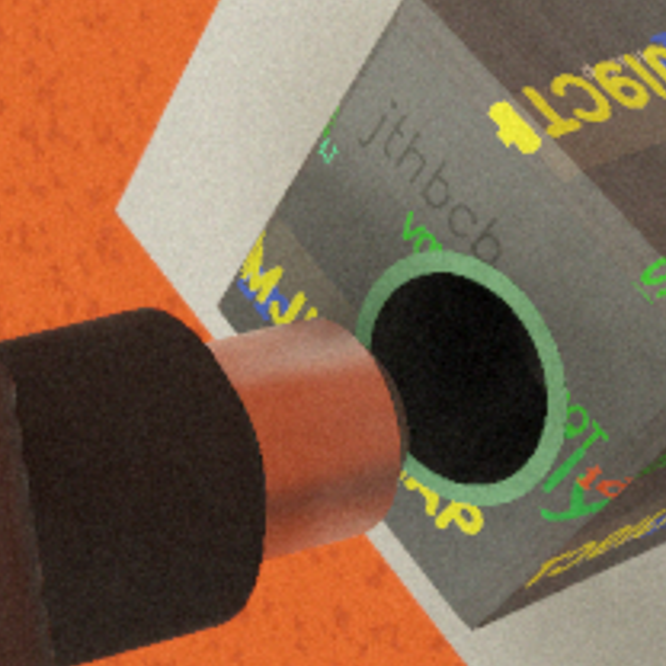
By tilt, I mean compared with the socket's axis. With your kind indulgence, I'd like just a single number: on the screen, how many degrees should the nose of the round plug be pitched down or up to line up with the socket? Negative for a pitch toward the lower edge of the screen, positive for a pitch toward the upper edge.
+6°
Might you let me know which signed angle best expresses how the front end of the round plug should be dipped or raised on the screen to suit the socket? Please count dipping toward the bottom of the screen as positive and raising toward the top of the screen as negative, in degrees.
-6°
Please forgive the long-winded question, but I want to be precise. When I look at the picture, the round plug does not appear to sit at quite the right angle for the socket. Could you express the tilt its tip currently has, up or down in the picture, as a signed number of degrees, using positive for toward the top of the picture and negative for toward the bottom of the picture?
-6°
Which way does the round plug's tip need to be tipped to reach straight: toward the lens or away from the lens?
Away from the lens, by 7°.
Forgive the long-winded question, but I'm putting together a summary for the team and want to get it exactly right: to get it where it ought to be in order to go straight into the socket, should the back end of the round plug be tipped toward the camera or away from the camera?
Toward
